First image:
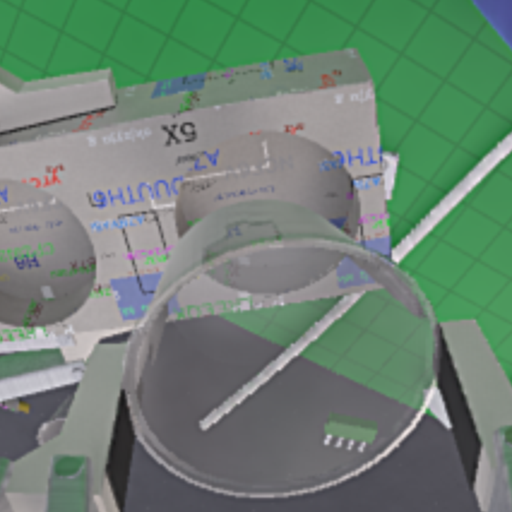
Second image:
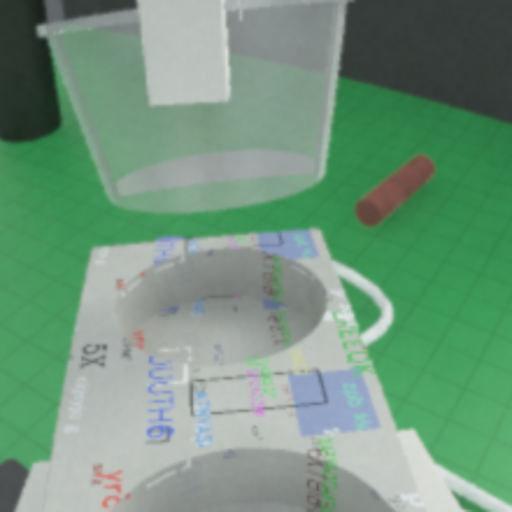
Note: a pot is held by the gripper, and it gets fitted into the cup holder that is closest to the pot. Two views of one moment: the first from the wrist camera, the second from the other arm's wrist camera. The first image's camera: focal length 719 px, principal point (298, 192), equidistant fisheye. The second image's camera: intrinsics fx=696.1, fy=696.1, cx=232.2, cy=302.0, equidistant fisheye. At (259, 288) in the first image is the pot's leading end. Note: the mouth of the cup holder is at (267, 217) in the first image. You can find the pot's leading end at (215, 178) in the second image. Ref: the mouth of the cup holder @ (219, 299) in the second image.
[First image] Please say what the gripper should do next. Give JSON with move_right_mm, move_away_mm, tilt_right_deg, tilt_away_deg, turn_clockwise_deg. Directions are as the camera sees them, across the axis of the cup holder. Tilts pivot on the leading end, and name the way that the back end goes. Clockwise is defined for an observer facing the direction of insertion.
{"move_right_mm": 2.7, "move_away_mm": -1.4, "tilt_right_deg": -8, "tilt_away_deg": 4, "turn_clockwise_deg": 0}
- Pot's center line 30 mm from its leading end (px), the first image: (281, 364)
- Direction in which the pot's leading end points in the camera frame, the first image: [-0.19, -0.38, 0.90]
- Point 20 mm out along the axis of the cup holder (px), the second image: (214, 222)
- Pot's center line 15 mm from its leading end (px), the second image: (207, 108)
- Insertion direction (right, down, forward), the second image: [0.06, 0.84, 0.54]
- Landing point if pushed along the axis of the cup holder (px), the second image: (224, 305)
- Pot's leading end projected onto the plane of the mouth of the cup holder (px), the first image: (257, 222)
